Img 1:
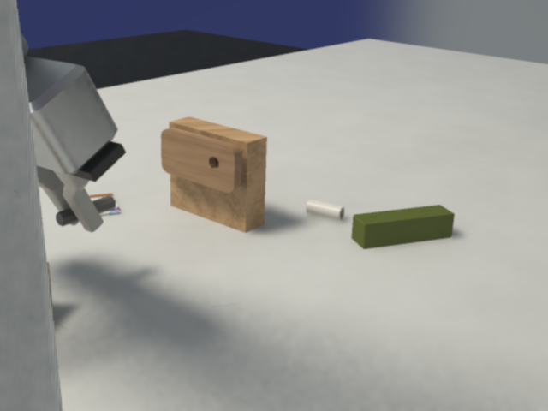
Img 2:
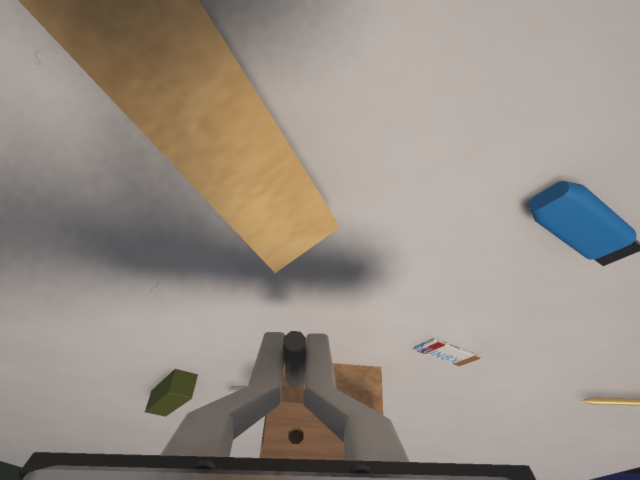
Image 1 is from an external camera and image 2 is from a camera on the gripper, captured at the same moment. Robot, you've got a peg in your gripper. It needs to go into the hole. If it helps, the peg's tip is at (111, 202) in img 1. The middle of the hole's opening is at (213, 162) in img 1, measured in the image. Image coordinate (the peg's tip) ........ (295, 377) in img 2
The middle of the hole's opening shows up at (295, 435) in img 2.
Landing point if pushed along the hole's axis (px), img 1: (213, 167)
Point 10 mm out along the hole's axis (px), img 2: (295, 431)
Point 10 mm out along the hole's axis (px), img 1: (203, 166)
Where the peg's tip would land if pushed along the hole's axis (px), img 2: (296, 428)
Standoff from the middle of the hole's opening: 83.5 mm
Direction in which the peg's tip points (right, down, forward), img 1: [0.62, -0.26, 0.74]
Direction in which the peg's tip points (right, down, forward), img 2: [-0.04, 0.62, 0.78]
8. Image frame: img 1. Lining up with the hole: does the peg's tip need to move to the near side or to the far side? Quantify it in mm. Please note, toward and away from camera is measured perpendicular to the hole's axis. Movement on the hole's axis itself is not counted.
Near side, 1.4 mm
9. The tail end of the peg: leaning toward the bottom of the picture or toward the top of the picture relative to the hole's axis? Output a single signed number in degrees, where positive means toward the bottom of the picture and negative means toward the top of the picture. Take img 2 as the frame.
0.0
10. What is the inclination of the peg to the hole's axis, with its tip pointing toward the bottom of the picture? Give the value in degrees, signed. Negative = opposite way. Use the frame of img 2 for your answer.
0.0
